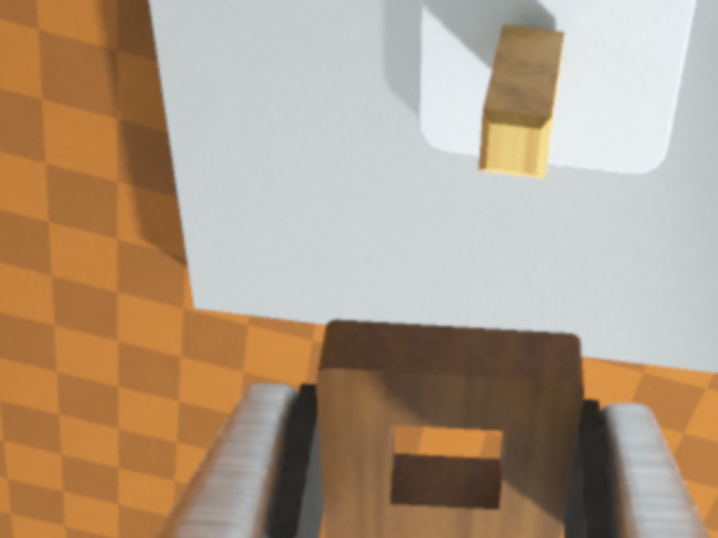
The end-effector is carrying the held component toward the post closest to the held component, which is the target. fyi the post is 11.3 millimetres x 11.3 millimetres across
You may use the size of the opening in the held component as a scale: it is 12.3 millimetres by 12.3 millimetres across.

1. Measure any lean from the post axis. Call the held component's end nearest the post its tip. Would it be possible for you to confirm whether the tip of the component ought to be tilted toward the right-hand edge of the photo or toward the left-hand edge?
It ought to be tilted toward the right-hand edge.

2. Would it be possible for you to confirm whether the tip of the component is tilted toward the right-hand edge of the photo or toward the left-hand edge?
It is tilted toward the left-hand edge.

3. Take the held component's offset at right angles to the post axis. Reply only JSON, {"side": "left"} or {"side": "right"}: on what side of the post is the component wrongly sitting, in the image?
{"side": "left"}

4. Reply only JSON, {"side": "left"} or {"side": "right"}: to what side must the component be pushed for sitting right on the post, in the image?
{"side": "right"}

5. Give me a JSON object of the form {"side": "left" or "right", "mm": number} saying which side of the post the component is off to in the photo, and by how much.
{"side": "left", "mm": 1.4}

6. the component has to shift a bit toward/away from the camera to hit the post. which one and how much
away, 7.6 mm
